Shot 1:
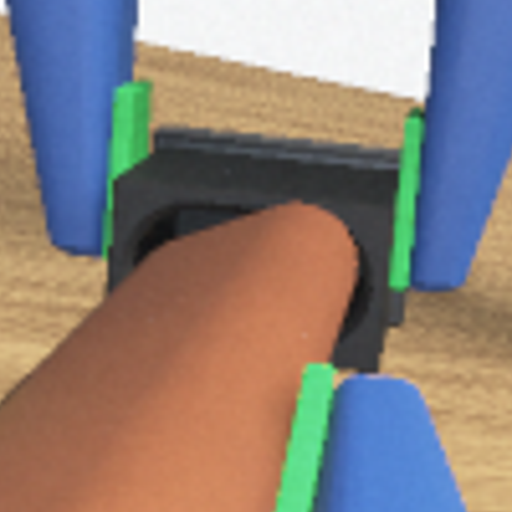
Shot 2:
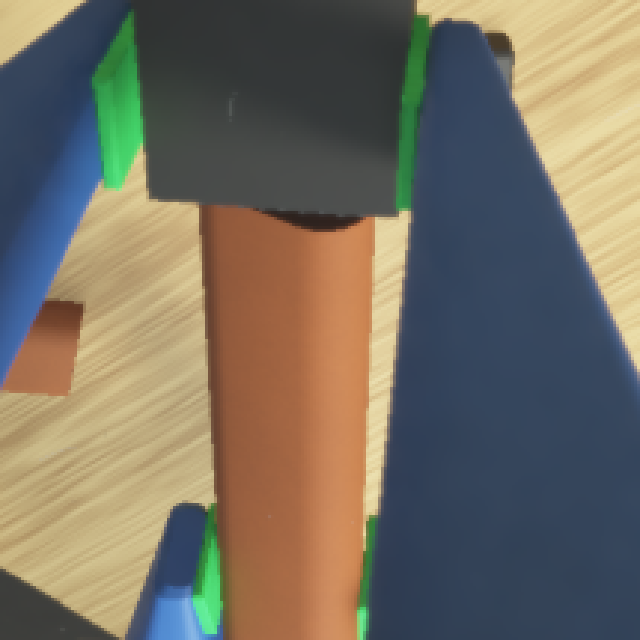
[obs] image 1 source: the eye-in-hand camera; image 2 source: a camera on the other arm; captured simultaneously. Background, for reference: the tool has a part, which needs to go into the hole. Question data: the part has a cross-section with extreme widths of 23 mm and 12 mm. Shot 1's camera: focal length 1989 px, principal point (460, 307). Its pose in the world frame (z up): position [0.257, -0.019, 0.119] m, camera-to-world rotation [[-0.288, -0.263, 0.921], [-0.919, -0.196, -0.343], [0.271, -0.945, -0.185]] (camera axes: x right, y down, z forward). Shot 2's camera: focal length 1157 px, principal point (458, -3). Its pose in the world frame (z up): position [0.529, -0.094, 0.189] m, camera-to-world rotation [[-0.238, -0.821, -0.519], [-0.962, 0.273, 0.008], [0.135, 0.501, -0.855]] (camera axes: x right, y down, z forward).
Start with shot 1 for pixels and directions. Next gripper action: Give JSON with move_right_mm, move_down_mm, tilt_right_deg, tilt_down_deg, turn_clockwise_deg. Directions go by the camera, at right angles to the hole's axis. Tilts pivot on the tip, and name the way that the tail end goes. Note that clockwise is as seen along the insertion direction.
{"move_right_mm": 0.0, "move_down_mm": 0.1, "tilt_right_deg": 0, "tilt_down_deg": 0, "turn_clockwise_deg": 25}
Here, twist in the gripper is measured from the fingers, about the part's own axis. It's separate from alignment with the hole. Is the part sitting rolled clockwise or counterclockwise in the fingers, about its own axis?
Counterclockwise
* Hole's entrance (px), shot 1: (246, 278)
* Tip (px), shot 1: (244, 280)
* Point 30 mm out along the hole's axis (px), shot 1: (208, 336)
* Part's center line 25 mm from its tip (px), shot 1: (212, 329)
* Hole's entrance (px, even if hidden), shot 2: (285, 165)
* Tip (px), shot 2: (285, 182)
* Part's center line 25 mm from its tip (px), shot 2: (287, 336)
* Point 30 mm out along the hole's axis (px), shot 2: (287, 349)
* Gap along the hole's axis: 2.5 mm
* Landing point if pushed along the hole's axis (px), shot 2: (285, 166)
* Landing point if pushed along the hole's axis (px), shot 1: (246, 276)
